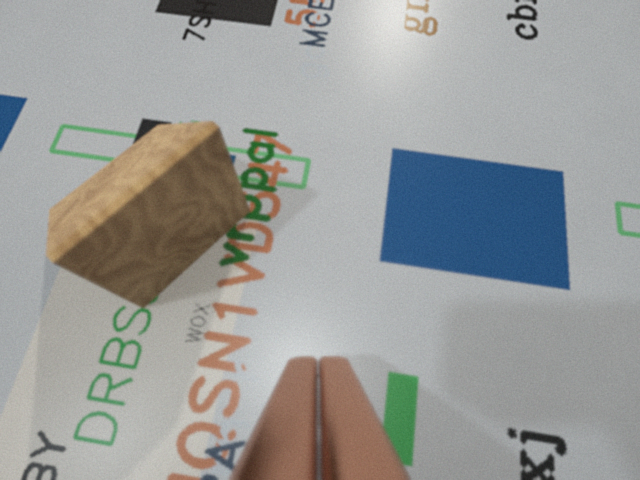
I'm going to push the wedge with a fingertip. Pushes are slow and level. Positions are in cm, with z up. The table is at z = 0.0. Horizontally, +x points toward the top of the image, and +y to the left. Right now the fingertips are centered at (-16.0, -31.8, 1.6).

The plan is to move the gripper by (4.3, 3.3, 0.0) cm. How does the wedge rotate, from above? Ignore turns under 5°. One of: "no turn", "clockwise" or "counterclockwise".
counterclockwise
